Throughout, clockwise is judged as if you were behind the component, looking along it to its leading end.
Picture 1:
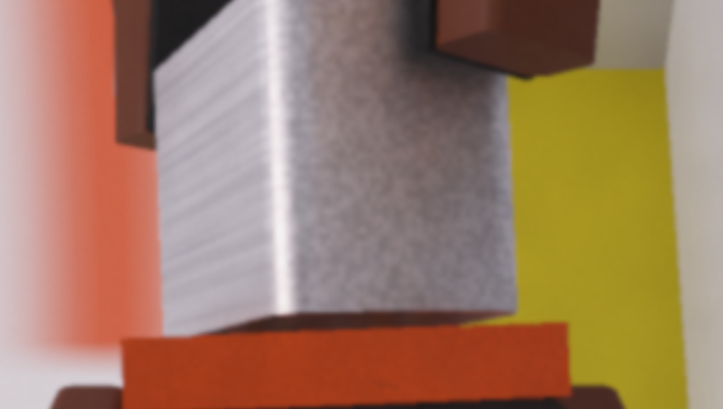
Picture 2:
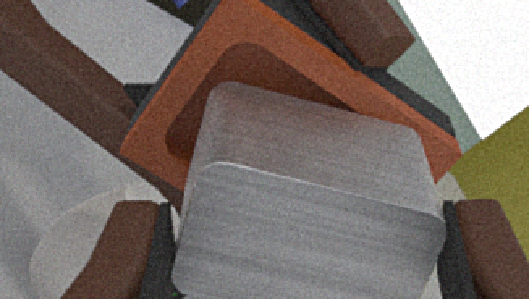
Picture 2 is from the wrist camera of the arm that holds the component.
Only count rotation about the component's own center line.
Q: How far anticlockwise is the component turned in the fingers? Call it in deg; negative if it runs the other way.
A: -16.8
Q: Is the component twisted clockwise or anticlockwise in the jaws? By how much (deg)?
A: 16.8 degrees clockwise
